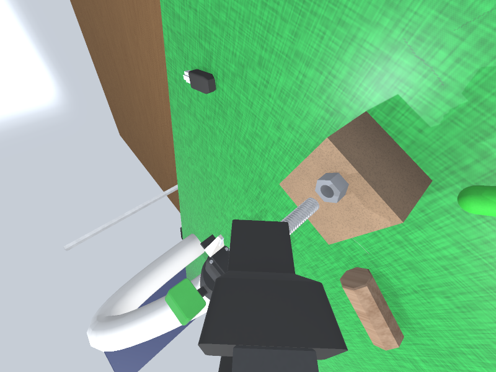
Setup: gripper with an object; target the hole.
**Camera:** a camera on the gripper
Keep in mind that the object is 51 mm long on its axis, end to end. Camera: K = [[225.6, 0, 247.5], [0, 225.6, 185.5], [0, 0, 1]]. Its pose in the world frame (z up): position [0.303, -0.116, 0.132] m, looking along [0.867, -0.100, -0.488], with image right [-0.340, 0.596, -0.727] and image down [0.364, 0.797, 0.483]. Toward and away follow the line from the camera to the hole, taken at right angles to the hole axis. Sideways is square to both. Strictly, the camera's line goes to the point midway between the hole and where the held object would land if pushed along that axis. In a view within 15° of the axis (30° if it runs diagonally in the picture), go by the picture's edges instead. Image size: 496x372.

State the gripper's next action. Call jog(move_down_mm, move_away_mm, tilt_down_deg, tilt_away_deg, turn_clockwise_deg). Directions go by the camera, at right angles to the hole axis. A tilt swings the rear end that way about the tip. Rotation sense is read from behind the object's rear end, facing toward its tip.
jog(0.0, -0.1, 0, 0, 0)

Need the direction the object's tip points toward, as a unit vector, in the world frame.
[-0.01, 0.00, -1.00]

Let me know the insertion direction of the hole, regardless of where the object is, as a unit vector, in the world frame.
[0.00, 0.00, -1.00]

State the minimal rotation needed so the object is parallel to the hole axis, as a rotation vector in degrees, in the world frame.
[0, 0, 0]

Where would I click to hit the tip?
(313, 203)

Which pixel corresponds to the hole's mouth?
(326, 191)

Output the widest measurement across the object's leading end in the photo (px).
15

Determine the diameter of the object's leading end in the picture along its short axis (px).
9

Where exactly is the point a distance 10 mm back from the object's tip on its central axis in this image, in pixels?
(301, 213)

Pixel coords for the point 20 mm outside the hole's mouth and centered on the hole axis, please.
(305, 210)

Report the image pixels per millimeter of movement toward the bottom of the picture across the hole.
1.8

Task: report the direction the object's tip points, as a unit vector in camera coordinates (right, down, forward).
[0.73, -0.48, 0.48]

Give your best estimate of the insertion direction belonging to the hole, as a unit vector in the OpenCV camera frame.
[0.73, -0.48, 0.49]

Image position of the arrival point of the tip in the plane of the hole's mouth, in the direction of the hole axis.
(326, 191)
